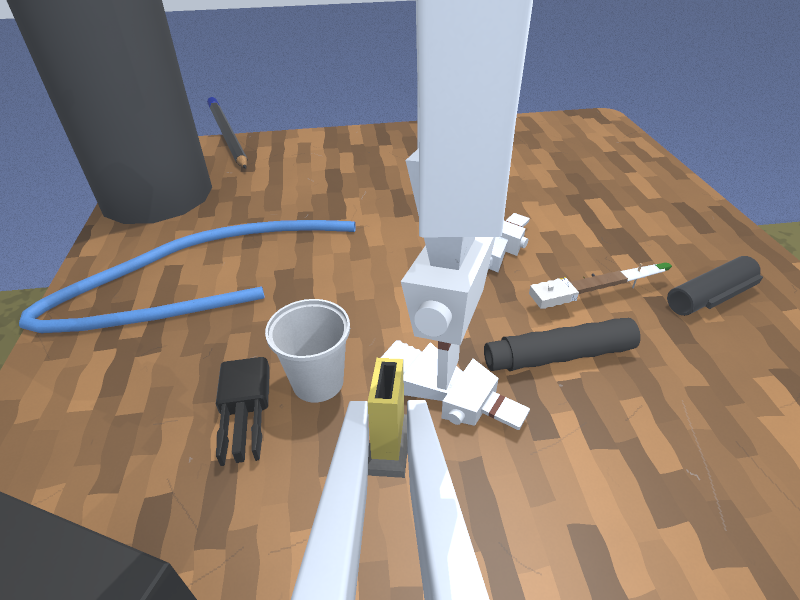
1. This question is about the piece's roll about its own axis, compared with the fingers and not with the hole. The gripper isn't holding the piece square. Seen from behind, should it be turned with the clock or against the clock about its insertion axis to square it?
It should be turned against the clock.
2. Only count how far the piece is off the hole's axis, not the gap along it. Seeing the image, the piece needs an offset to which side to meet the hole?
The left
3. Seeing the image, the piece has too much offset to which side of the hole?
The right
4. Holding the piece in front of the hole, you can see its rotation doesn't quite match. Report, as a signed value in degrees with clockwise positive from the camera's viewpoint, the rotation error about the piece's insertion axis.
+14.2 degrees
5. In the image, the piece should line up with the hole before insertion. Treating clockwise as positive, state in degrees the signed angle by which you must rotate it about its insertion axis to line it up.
-14.2°
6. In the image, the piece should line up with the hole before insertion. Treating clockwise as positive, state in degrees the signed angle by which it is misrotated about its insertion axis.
+14.2°
